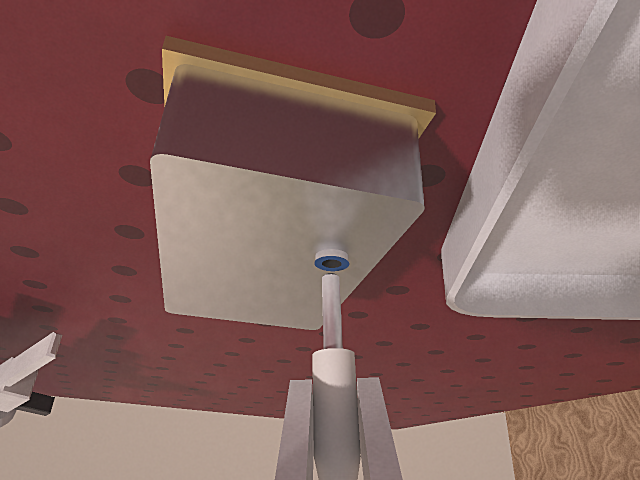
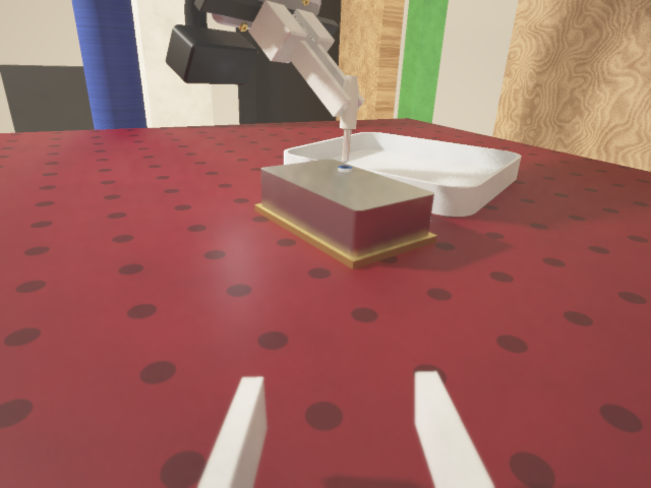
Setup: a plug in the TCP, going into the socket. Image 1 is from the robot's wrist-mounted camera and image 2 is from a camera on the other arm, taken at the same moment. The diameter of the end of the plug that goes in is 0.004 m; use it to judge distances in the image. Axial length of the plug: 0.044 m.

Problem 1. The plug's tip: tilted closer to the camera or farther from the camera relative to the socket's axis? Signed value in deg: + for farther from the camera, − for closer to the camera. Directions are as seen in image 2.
-4

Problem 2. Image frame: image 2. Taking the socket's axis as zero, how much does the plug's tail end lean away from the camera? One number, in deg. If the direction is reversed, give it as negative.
4

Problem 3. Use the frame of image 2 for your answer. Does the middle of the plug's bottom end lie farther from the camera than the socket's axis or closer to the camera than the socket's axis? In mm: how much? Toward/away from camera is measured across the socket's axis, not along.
0.2 mm closer

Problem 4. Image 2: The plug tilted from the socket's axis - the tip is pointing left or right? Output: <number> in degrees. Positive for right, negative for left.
-1
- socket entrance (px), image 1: (331, 263)
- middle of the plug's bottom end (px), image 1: (330, 275)
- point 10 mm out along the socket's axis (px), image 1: (330, 304)
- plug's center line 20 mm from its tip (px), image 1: (333, 364)
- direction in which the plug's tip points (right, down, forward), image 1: [-0.02, -0.87, 0.50]
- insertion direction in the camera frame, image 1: [0.04, -0.88, 0.48]
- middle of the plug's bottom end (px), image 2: (345, 161)
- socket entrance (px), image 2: (345, 167)
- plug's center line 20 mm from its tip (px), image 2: (348, 124)
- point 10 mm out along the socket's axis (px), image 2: (346, 149)
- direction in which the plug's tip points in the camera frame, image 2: [-0.06, 0.94, 0.34]
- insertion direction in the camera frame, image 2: [-0.04, 0.91, 0.40]
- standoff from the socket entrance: 3.0 mm
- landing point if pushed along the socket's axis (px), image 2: (345, 167)
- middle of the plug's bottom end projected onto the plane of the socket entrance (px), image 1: (330, 263)

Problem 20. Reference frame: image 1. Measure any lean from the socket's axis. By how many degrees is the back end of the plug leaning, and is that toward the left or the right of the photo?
4°, toward the right.
